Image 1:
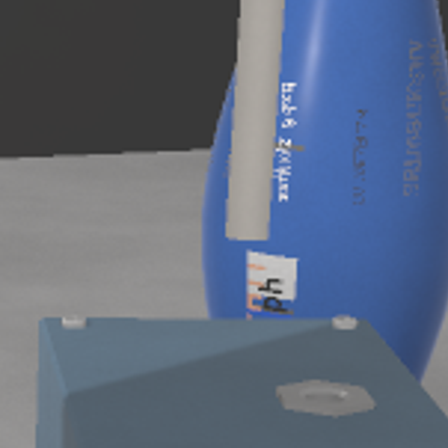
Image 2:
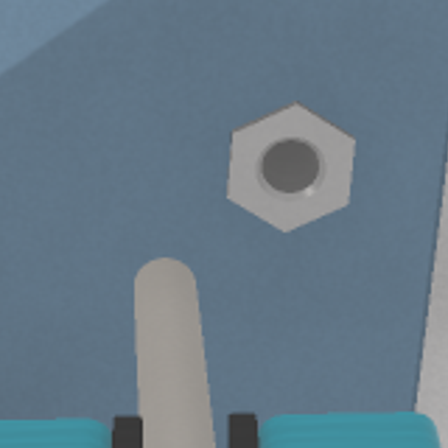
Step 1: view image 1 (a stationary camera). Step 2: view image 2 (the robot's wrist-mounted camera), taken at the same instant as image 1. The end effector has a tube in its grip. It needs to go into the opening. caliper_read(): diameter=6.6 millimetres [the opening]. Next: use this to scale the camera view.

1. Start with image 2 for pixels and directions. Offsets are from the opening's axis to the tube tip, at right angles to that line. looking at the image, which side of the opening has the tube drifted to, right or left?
left
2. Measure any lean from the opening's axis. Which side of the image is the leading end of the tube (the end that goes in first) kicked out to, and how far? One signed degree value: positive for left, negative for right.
2°
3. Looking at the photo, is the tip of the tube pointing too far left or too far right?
It's pointing too far left.
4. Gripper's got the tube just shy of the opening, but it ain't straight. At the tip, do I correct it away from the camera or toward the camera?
Toward
